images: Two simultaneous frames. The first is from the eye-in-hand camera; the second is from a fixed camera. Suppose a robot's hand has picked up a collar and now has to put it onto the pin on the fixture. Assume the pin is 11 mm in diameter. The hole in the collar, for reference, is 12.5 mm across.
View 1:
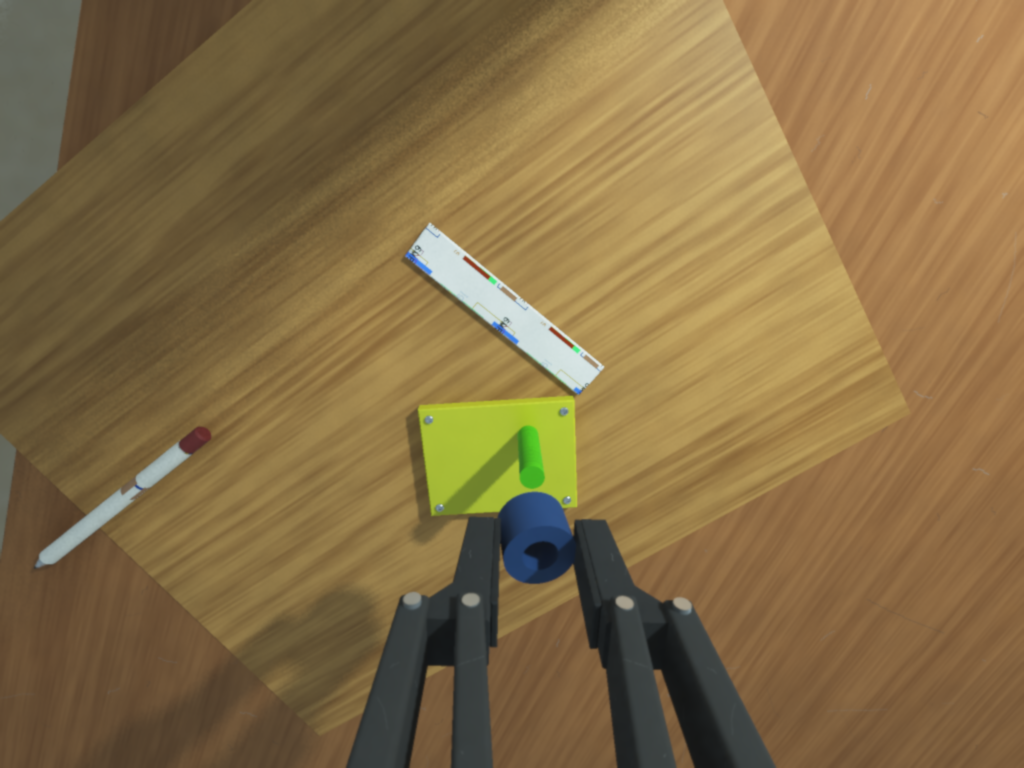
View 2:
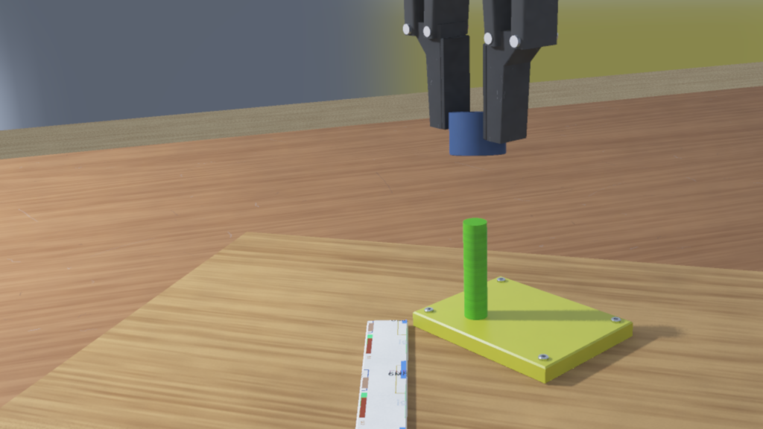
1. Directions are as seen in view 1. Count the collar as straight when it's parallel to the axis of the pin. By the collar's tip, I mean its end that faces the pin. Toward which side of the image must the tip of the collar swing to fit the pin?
Right
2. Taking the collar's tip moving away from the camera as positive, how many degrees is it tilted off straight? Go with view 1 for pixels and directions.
-7.9°
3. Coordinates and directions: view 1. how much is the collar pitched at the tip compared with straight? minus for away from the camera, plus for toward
+7.9°
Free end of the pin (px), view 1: (532, 477)
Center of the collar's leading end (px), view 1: (530, 519)
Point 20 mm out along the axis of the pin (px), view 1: (534, 501)
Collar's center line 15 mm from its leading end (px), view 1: (538, 548)
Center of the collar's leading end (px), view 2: (477, 154)
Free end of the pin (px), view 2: (474, 221)
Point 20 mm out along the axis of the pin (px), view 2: (474, 179)
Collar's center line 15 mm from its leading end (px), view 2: (477, 120)
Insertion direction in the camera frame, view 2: [0.04, 0.95, 0.31]
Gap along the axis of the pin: 32.2 mm
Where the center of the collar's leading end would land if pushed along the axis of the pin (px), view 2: (478, 222)
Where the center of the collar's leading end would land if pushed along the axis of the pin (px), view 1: (527, 477)
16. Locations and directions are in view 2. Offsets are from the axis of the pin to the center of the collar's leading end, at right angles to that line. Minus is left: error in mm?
1.5 mm
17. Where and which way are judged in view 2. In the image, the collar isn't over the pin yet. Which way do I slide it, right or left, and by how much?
Left, 1.5 mm
